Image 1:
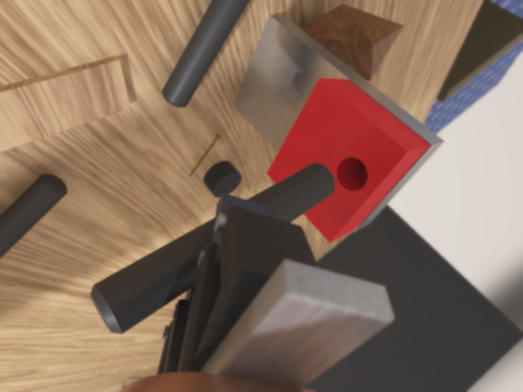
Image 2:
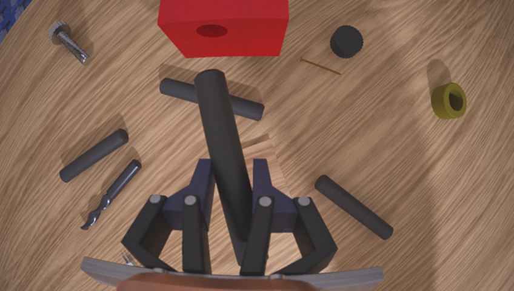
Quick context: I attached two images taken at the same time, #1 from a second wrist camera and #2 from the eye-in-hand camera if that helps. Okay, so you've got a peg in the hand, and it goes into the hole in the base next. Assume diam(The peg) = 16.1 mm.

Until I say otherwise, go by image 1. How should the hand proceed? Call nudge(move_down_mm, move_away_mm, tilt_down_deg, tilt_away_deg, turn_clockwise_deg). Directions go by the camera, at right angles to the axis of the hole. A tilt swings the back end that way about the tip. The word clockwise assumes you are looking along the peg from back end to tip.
nudge(2.2, 0.1, -10, -10, 0)
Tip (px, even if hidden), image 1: (323, 178)
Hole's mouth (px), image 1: (351, 174)
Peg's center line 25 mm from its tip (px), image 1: (283, 202)
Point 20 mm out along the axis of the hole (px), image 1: (328, 181)
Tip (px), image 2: (208, 73)
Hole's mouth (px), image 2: (211, 31)
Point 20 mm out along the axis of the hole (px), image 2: (210, 67)
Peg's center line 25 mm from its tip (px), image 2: (218, 120)
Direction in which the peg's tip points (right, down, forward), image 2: [-0.24, -0.97, 0.05]
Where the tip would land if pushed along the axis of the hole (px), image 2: (210, 32)
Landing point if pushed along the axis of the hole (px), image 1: (350, 169)
